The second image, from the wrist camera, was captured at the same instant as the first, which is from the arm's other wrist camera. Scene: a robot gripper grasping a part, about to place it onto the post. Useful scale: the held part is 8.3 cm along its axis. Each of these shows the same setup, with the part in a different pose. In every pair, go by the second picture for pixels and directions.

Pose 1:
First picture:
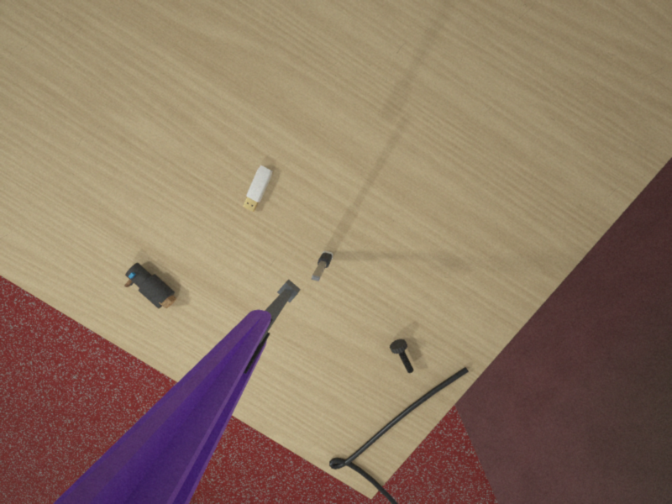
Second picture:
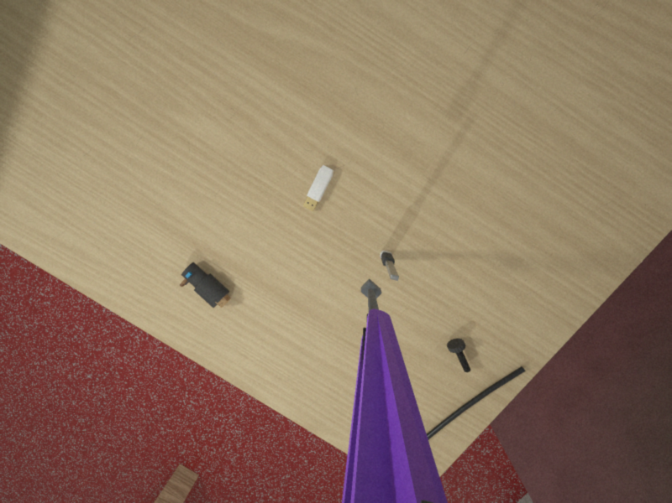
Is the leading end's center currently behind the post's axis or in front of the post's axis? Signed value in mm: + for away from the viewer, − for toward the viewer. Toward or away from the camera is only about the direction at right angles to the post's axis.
+2.5
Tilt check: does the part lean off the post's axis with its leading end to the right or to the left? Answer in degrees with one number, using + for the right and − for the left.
-1
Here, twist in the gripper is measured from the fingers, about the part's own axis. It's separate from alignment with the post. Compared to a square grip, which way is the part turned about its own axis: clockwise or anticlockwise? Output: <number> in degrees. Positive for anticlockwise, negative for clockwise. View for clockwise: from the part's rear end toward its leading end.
-28

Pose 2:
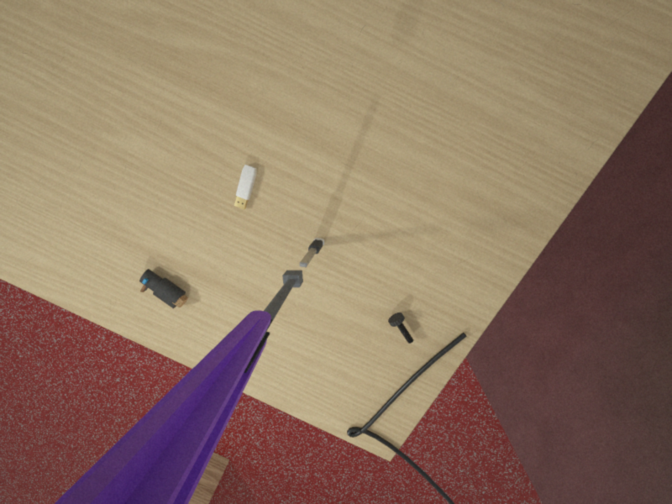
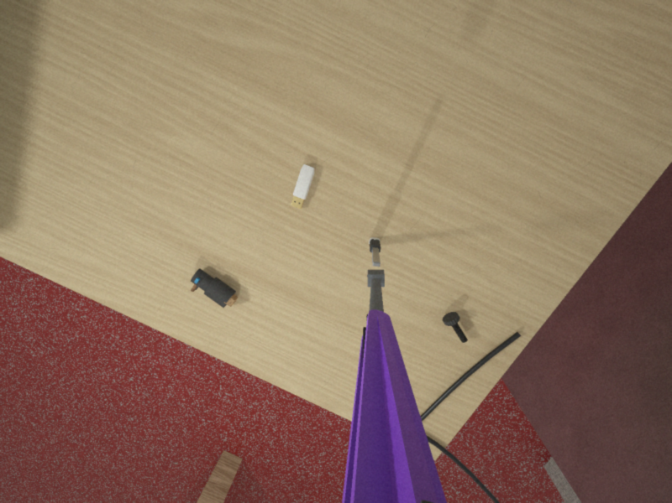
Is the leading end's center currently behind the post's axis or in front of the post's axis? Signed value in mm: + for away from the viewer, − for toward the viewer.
+0.9
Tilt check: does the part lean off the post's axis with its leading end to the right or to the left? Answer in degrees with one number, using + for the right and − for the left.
+1
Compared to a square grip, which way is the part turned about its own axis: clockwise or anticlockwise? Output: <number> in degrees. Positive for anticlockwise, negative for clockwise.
+15

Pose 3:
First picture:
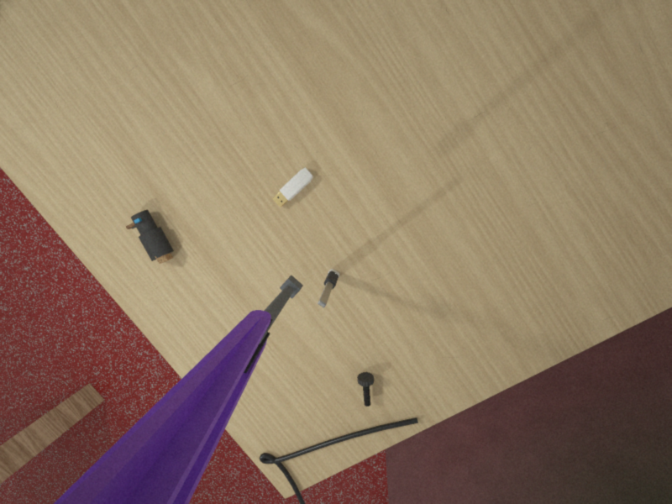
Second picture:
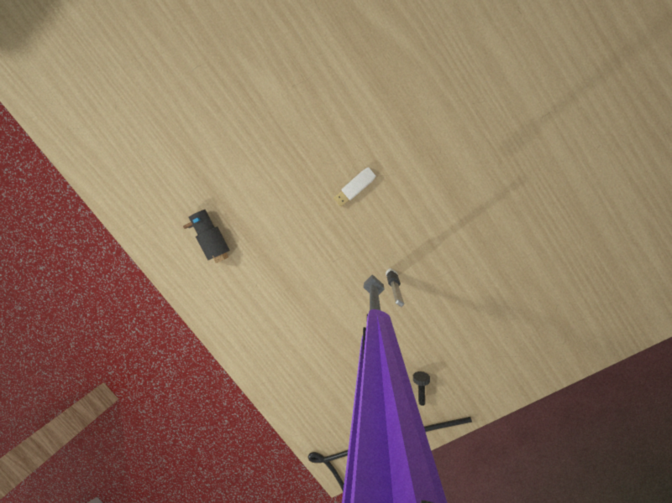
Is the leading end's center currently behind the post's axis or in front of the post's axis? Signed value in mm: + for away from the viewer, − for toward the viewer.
-22.1
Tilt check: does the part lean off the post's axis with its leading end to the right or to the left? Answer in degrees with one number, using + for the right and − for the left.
0
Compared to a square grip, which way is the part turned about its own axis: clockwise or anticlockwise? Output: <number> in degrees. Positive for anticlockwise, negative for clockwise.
-29

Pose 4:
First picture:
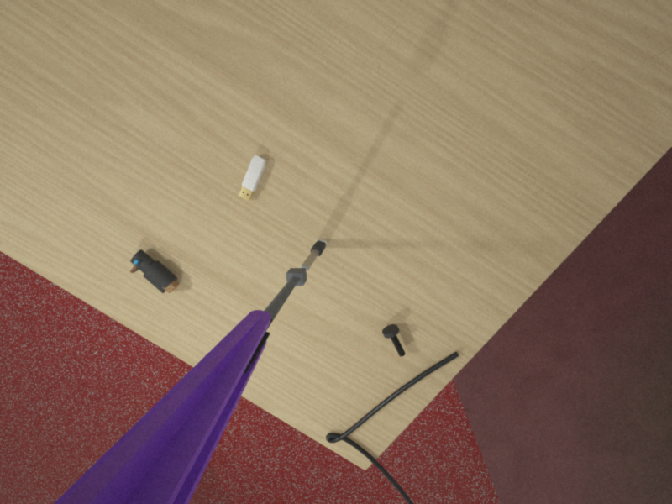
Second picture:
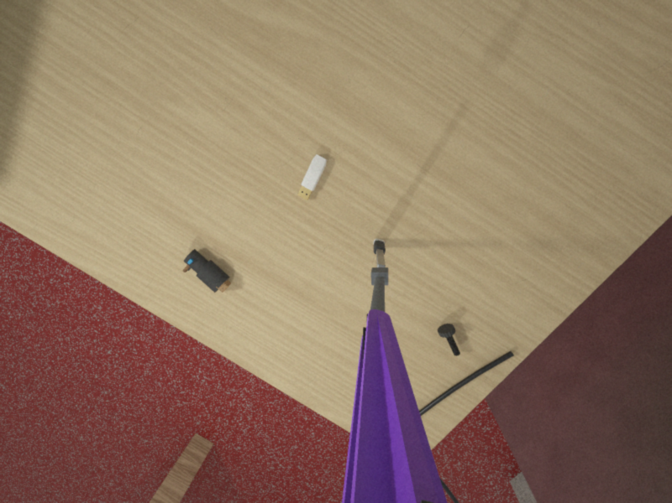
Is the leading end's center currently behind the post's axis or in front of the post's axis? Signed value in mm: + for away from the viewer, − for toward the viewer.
-0.3
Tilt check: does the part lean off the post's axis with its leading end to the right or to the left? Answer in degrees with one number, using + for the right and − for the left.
+4
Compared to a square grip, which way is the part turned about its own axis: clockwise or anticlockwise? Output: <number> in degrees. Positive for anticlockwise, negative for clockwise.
+16
